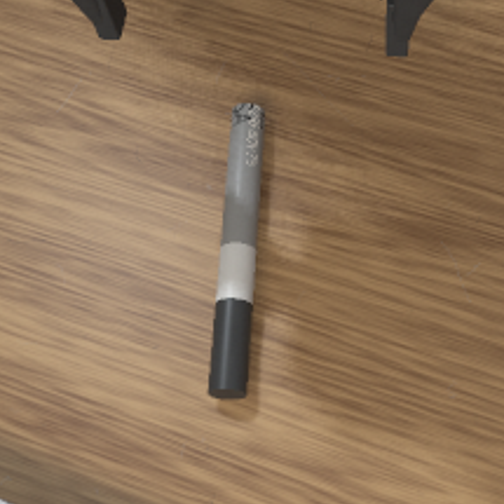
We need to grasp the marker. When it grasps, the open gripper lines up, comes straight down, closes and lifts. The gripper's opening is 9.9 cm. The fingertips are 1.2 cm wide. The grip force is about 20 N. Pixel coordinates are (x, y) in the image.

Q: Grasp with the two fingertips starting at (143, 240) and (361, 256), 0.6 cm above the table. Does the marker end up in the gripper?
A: Yes.
